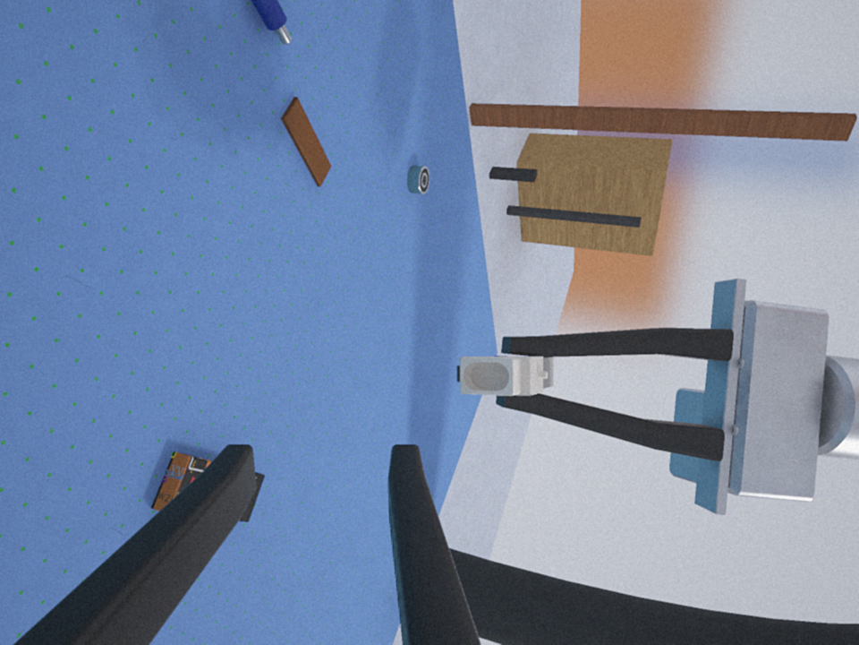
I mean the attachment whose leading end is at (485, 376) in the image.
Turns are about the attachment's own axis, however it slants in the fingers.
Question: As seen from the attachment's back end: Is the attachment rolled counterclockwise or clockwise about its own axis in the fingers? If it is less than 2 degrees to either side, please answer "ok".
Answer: Clockwise

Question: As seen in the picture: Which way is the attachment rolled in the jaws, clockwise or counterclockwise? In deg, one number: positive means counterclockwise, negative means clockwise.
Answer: 6

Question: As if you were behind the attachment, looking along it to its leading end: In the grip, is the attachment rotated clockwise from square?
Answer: Yes

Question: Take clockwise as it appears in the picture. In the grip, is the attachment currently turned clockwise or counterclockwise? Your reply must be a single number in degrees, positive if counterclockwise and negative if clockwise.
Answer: 6
